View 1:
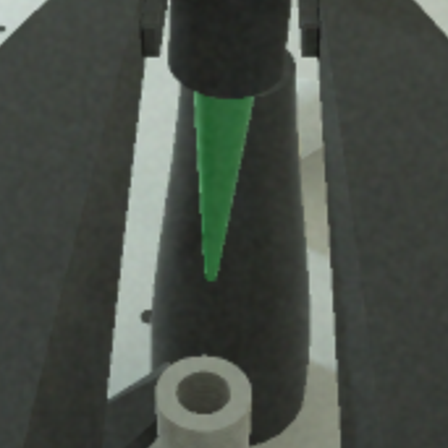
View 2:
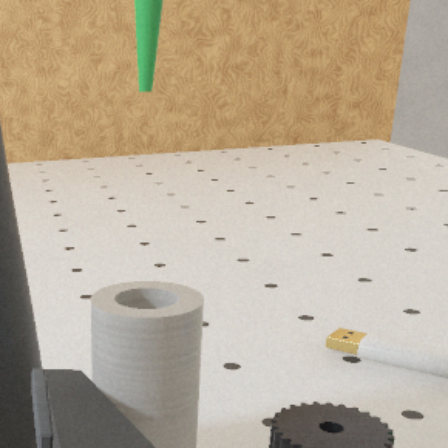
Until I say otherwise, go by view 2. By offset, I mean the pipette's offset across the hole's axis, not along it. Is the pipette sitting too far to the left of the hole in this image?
Yes
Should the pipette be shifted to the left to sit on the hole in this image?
No
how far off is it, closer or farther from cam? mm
farther, 2 mm
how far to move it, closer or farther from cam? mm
closer, 2 mm
